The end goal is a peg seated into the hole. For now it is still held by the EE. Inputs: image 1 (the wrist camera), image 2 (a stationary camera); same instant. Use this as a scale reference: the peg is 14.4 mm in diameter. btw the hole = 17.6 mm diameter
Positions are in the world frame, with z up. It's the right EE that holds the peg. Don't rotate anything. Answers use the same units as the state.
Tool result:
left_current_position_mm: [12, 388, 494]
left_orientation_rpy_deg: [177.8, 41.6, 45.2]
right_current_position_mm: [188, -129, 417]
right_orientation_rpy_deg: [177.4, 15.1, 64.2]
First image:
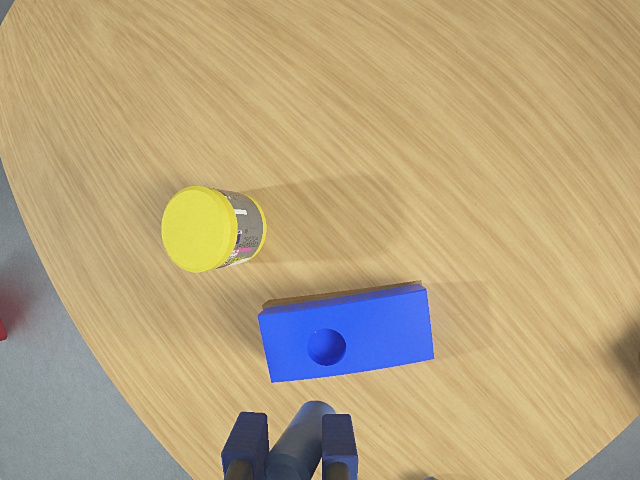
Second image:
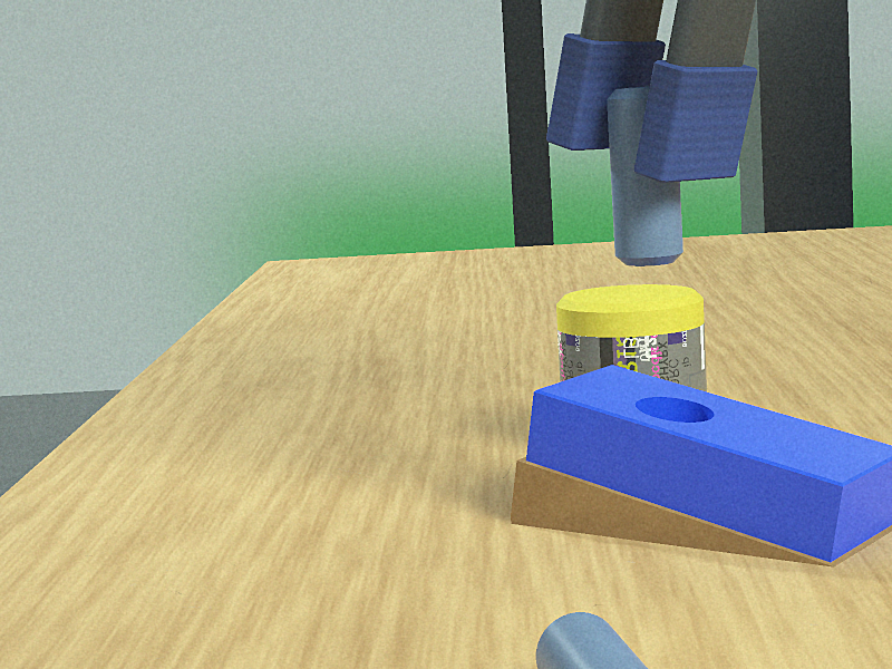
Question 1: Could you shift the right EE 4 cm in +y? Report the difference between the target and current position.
[0, 40, 0]
